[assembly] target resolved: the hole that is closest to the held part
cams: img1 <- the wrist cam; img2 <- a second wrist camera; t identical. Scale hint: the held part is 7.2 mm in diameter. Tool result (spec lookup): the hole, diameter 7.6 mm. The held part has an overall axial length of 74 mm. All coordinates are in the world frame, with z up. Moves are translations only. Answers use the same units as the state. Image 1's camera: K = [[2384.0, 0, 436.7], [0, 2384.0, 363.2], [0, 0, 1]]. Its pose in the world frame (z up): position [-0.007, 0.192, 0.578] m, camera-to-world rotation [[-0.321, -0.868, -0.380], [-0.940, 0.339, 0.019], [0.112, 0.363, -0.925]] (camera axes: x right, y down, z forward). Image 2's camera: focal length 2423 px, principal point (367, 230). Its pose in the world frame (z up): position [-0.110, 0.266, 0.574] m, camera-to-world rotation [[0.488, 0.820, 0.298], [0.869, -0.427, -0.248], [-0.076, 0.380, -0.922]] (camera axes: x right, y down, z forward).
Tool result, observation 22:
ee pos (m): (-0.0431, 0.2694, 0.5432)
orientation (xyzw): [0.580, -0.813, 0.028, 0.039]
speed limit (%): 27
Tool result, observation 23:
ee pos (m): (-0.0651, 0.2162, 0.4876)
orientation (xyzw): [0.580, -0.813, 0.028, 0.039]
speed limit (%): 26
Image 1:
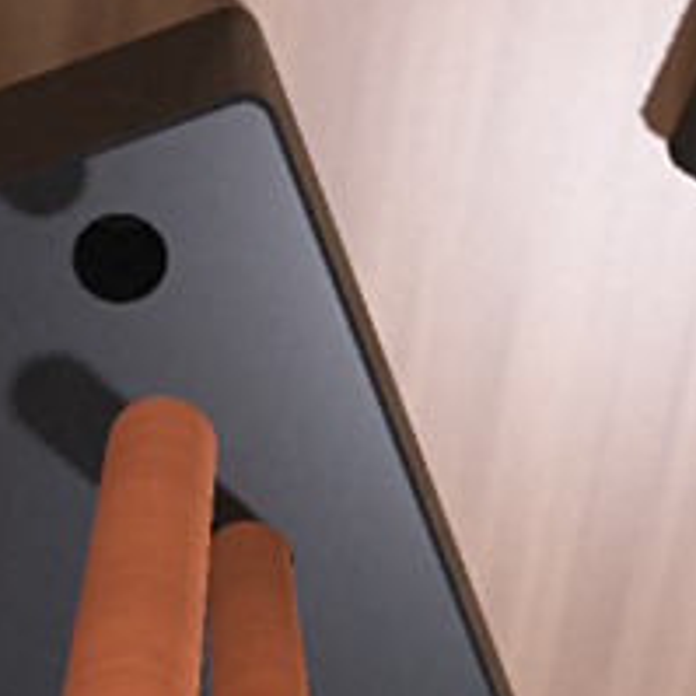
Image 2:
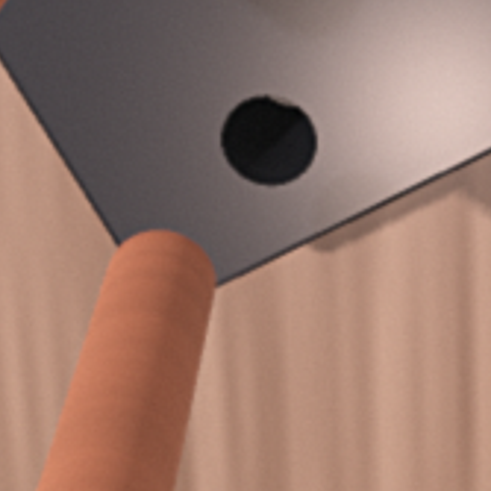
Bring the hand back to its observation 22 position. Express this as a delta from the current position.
(0.0220, 0.0532, 0.0556)

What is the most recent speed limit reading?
26%

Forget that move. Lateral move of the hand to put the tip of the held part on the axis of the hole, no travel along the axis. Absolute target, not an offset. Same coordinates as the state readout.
(-0.0618, 0.2183, 0.4876)

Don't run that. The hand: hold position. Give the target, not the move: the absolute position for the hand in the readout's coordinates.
(-0.0651, 0.2162, 0.4876)
